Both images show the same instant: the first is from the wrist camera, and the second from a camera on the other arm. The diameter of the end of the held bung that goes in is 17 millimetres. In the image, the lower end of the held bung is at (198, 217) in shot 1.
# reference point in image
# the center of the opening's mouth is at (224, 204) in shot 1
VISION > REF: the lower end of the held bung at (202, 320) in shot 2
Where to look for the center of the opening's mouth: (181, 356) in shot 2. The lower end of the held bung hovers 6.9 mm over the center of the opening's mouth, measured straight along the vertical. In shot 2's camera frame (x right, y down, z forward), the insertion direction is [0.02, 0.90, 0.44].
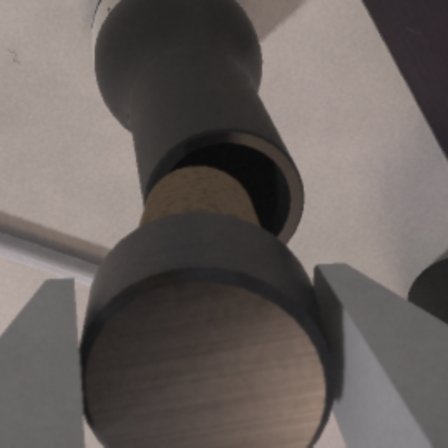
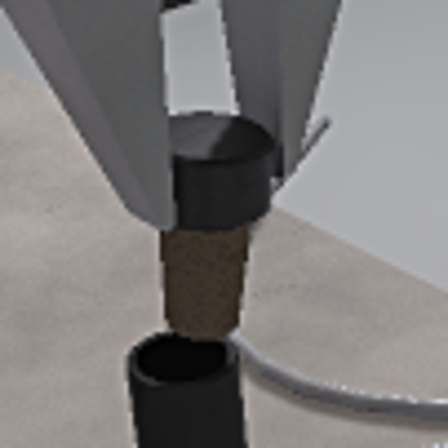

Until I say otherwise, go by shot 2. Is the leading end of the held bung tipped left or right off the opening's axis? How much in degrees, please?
left, 7 deg
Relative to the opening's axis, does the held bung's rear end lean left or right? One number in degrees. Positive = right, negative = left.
7
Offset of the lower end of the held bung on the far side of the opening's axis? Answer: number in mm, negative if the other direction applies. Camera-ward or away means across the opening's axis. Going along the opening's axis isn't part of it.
1
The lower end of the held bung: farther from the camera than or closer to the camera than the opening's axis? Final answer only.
farther
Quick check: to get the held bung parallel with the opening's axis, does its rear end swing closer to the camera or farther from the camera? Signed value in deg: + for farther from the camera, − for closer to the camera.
-1
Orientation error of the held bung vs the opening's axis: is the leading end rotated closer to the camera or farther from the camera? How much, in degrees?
closer, 1 deg
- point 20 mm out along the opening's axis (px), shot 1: (250, 281)
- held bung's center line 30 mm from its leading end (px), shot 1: (202, 343)
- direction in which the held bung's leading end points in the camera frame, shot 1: [0.11, -0.26, 0.96]
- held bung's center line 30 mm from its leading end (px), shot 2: (207, 174)
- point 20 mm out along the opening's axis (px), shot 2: (171, 264)
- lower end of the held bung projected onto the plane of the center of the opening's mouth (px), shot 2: (205, 351)
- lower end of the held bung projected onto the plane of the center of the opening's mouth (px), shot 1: (192, 193)
